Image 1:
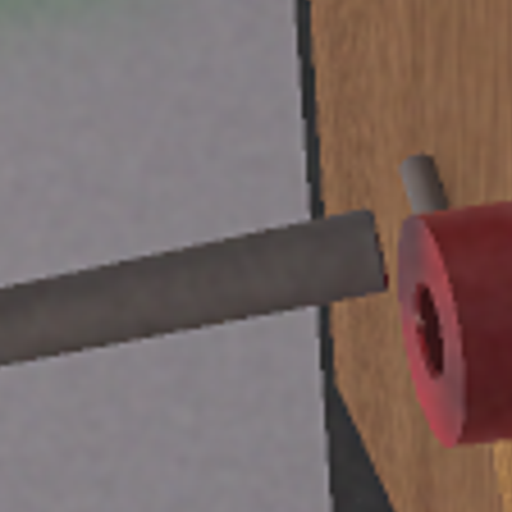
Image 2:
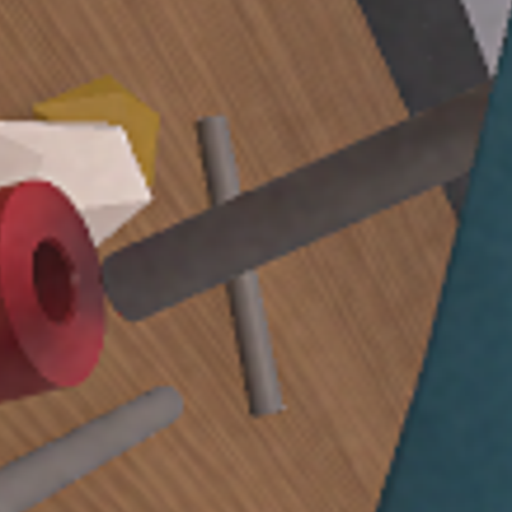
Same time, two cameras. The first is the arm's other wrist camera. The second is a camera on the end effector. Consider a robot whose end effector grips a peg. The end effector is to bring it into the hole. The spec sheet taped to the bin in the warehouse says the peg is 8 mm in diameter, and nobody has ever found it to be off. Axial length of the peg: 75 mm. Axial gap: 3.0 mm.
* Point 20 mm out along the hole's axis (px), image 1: (202, 359)
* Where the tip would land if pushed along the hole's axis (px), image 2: (93, 296)
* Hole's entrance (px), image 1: (428, 330)
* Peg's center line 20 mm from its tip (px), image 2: (288, 212)
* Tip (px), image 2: (120, 289)
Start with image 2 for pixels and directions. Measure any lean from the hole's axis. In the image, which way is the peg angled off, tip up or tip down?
Tip down
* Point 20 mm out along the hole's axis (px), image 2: (244, 233)
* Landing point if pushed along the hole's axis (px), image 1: (415, 244)
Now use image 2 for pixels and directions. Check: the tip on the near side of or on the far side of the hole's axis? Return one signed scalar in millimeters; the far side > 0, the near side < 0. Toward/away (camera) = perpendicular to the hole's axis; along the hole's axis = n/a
8
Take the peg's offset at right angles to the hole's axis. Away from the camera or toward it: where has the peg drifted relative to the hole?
Away from it
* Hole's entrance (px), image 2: (55, 280)
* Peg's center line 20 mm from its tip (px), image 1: (162, 293)
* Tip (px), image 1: (380, 248)
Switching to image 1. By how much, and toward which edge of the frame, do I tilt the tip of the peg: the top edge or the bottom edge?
4° toward the bottom edge
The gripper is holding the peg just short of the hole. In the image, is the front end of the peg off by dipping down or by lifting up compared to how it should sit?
up
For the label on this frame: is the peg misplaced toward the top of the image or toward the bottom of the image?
Top
